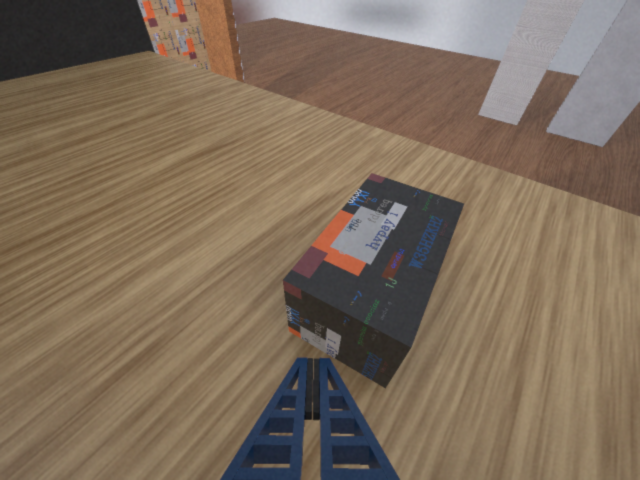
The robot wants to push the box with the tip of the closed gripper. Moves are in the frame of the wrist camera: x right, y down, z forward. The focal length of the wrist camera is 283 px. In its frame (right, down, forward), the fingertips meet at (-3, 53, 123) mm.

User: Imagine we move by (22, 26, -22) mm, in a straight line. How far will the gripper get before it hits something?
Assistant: All the way

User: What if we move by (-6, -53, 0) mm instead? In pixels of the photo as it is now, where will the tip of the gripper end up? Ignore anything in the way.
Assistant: (299, 239)

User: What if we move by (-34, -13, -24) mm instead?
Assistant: (213, 356)
